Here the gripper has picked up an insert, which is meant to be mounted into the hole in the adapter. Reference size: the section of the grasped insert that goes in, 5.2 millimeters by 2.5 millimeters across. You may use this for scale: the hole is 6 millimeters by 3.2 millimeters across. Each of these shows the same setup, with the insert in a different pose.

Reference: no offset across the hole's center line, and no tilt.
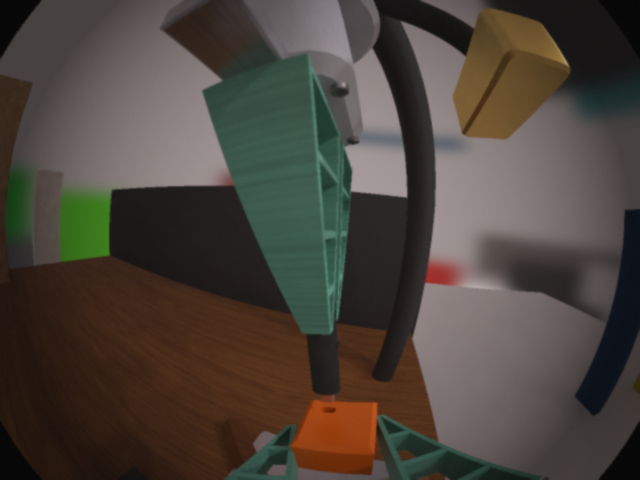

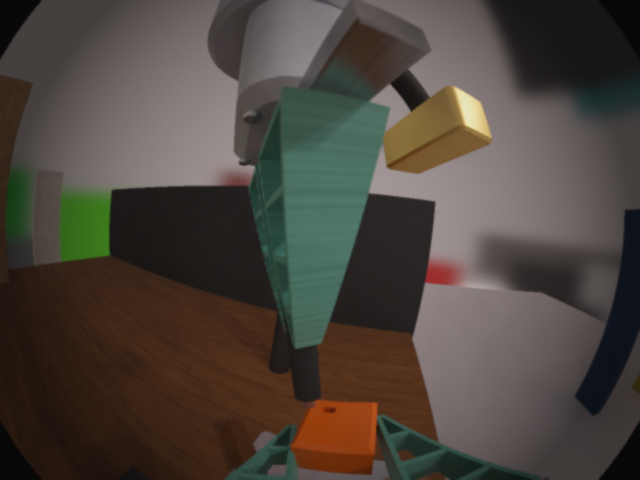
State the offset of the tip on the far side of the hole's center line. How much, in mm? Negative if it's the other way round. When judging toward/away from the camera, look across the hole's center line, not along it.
3.2
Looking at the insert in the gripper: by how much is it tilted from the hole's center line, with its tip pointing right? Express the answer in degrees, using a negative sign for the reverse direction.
-1
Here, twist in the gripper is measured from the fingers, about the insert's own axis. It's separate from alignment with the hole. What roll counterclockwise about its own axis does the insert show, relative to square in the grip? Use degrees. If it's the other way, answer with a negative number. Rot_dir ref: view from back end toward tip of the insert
-23
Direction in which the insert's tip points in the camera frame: [0.06, 1.00, 0.02]

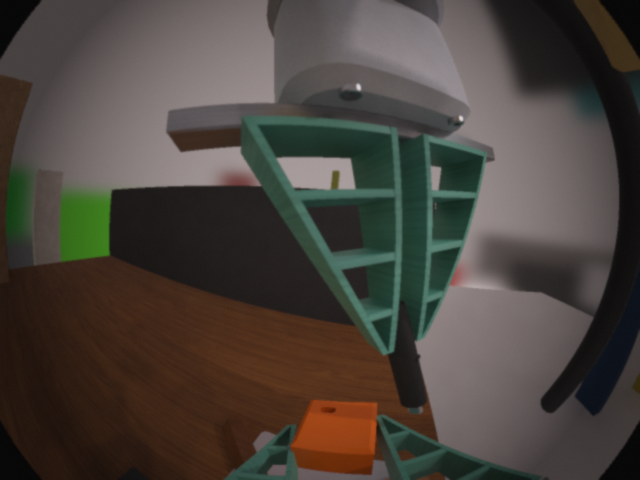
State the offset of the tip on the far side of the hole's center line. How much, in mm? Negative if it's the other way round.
-2.6
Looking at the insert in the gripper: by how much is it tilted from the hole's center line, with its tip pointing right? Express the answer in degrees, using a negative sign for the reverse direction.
15
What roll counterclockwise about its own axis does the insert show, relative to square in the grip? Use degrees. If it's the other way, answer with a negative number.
28
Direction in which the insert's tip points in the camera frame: [0.31, 0.95, -0.09]

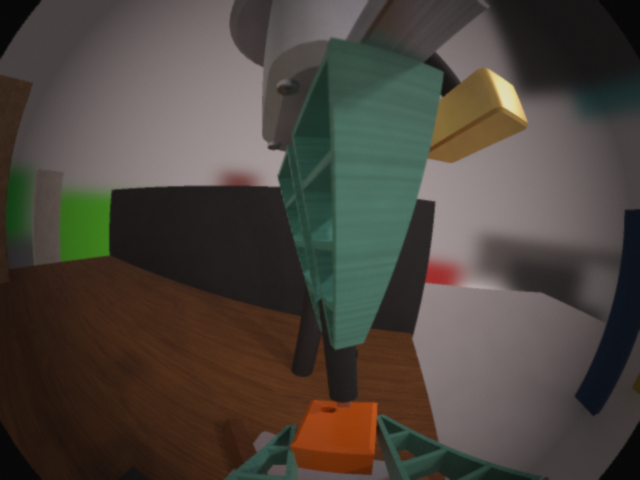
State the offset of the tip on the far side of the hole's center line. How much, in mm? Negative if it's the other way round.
-1.5
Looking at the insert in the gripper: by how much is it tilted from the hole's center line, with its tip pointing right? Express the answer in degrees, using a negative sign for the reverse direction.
1
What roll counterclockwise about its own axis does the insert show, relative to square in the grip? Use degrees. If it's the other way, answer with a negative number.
-23
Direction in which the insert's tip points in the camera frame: [0.10, 0.99, 0.11]

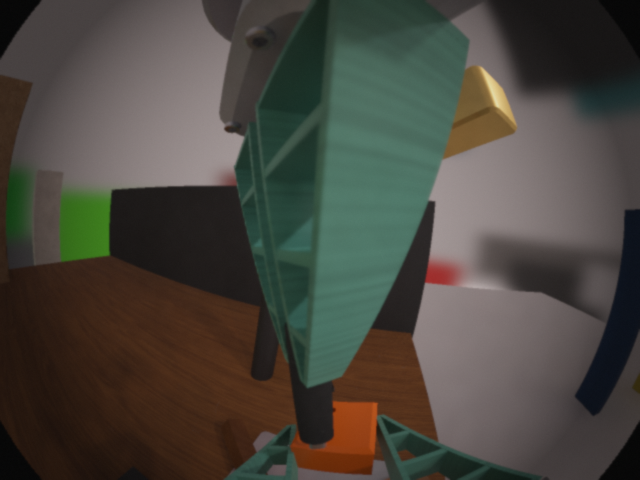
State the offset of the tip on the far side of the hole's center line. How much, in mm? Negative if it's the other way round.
-19.9
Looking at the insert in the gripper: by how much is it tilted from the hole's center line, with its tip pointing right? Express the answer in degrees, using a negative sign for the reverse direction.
-1
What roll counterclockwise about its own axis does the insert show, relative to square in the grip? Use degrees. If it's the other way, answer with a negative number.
-18
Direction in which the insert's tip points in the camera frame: [0.05, 1.00, 0.02]

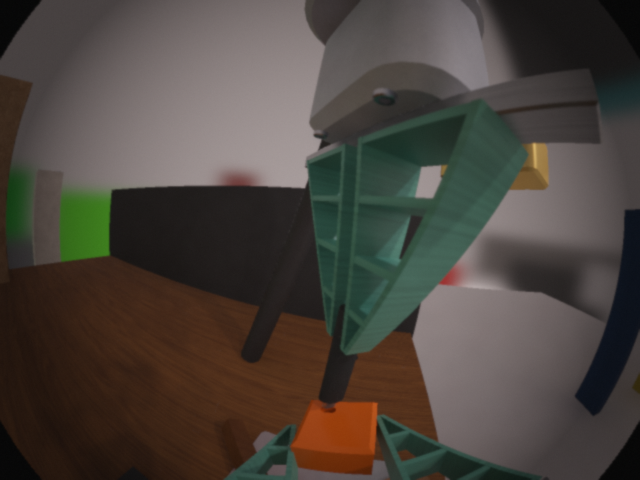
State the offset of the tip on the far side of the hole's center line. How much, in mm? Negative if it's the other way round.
1.6
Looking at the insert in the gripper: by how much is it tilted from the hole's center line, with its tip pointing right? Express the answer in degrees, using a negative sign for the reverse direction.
-13
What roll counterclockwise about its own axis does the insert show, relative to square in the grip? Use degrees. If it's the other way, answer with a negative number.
0
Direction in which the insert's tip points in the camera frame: [-0.16, 0.98, 0.12]
